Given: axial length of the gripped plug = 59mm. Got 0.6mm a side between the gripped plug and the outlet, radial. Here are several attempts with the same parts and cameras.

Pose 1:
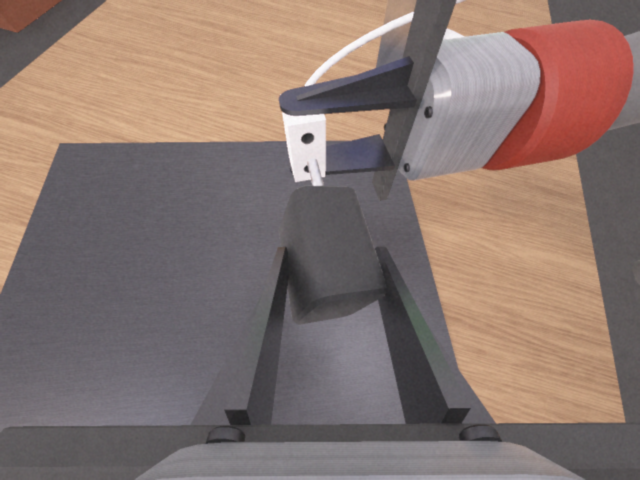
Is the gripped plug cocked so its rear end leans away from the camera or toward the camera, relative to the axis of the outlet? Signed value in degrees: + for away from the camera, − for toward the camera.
2.9
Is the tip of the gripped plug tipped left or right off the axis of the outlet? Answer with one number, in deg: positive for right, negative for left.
1.3
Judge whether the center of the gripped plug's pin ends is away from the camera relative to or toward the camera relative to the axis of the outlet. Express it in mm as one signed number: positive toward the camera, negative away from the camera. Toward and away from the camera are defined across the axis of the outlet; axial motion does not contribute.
4.1
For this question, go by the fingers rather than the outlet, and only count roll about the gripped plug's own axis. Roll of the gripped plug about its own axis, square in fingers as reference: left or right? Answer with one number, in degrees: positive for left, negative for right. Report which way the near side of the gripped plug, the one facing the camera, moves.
-18.0
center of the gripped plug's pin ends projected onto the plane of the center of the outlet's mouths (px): (299, 150)
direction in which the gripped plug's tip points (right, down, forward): [-0.20, -0.87, 0.44]

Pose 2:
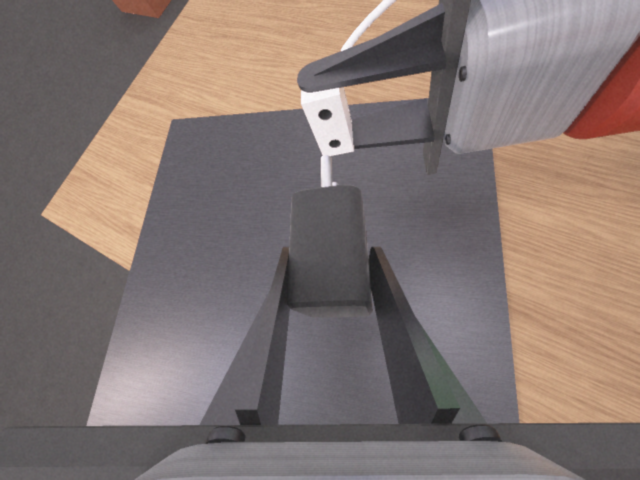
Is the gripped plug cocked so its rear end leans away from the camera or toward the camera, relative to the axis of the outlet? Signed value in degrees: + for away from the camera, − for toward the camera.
0.0
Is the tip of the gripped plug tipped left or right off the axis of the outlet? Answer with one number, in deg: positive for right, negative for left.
0.0
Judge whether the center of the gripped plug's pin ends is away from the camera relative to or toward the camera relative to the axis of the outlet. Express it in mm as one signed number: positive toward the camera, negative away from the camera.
2.0
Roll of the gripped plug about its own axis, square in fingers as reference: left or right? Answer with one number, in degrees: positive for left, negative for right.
12.4
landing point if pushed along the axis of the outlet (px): (329, 127)
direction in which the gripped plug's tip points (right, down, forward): [-0.01, -0.92, 0.40]

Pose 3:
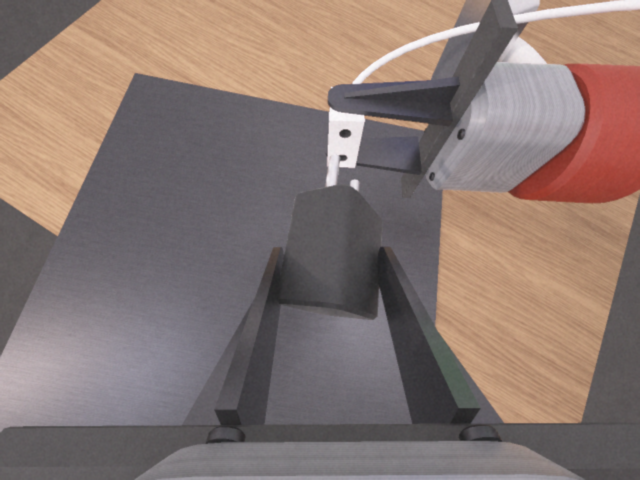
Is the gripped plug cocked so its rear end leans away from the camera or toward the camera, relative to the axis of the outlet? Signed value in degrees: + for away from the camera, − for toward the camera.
1.3
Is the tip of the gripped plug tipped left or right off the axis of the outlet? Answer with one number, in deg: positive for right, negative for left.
5.0
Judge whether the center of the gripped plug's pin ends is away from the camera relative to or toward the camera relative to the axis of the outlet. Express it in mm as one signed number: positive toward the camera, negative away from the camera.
19.5
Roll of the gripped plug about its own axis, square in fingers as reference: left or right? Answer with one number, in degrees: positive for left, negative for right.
32.0
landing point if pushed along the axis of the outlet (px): (346, 118)
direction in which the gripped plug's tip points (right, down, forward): [0.13, -0.93, 0.35]

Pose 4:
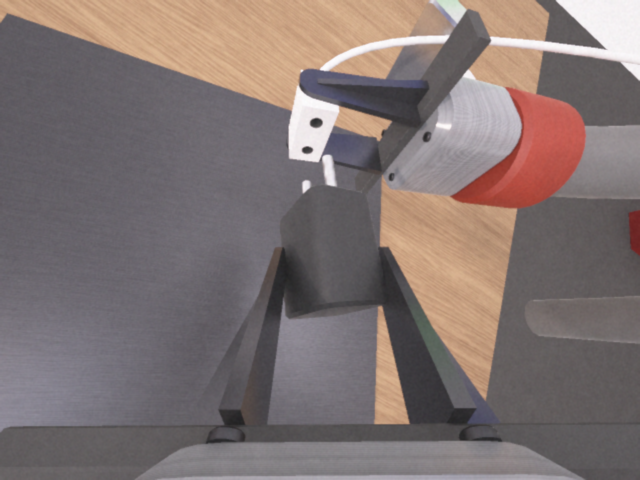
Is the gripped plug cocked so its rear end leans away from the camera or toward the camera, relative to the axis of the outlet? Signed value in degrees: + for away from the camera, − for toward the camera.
1.0
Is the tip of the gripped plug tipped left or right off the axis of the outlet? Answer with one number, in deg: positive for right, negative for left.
-3.3
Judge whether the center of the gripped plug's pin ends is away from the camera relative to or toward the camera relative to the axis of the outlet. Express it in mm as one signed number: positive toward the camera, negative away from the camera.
8.6
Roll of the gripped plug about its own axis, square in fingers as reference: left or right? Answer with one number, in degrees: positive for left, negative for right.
-28.6
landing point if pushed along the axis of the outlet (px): (313, 124)
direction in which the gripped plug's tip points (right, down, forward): [-0.11, -0.92, 0.37]

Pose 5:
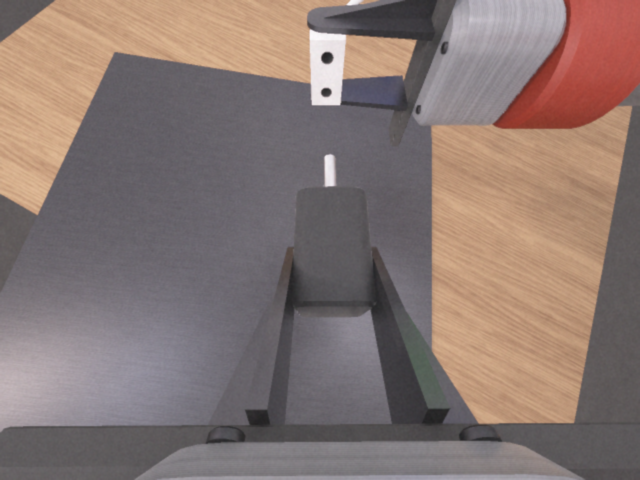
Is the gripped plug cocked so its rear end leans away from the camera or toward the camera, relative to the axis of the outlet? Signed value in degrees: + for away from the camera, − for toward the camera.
0.0
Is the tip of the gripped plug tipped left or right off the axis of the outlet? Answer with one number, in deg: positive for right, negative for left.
0.0
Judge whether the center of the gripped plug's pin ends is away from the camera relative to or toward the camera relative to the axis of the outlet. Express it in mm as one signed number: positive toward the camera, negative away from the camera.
0.0
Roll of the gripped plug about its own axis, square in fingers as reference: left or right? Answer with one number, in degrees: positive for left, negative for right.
0.0
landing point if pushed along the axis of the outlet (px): (326, 76)
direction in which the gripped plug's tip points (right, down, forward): [-0.01, -0.92, 0.40]

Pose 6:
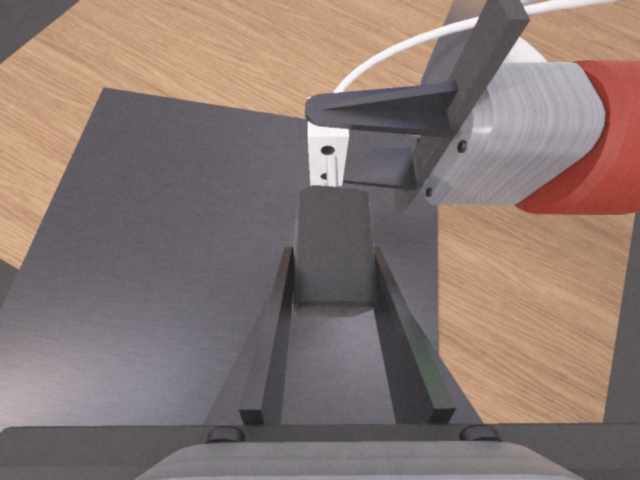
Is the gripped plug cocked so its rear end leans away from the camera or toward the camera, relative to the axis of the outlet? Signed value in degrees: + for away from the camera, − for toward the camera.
0.0
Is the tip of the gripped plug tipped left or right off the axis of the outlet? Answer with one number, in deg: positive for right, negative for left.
0.0
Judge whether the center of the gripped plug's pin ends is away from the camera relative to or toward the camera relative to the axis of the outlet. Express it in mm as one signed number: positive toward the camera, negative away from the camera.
6.2
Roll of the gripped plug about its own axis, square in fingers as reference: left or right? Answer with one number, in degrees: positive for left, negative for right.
-7.9
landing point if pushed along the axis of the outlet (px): (327, 155)
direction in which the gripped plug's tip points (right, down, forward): [-0.01, -0.92, 0.40]

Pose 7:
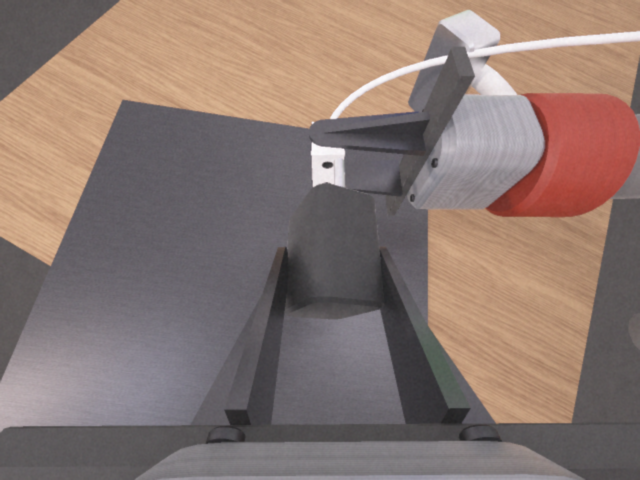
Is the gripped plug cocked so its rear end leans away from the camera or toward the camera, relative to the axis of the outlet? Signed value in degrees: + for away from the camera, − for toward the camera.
-2.2
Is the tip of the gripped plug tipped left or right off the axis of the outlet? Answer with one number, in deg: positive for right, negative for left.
0.9
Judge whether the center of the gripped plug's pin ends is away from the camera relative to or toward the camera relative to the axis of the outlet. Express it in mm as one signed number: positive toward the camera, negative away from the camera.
28.6
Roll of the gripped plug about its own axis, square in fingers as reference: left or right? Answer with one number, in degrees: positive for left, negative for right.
-23.9
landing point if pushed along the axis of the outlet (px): (328, 139)
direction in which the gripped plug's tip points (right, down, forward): [0.01, -0.90, 0.43]

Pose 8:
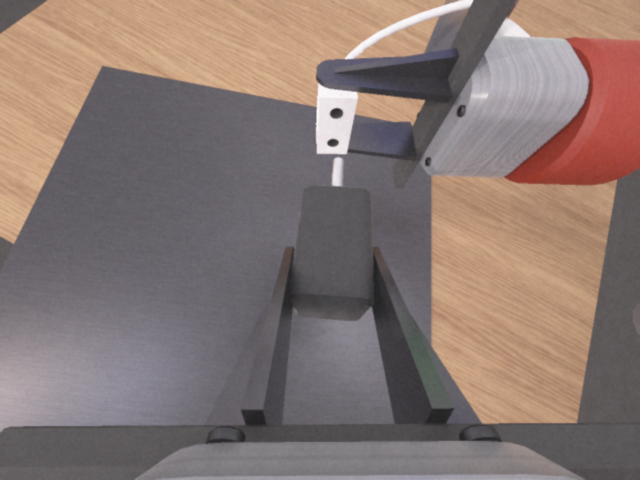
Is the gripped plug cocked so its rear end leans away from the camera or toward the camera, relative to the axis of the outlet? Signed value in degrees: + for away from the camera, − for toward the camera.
-4.1
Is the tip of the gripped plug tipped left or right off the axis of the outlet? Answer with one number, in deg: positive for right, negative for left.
4.3
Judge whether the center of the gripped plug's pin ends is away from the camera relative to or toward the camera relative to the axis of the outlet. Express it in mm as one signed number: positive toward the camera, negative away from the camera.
2.3
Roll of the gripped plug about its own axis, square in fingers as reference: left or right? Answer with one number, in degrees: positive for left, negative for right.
-0.1
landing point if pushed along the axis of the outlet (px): (335, 125)
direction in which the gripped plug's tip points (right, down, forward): [0.07, -0.89, 0.45]
